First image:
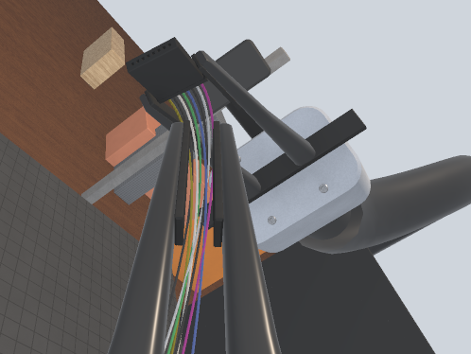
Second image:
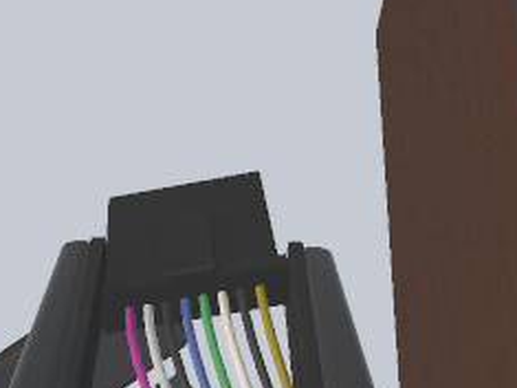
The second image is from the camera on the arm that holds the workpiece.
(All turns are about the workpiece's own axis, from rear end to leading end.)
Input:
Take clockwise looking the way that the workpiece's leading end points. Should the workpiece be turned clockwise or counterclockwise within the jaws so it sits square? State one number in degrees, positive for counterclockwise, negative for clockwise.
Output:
-11
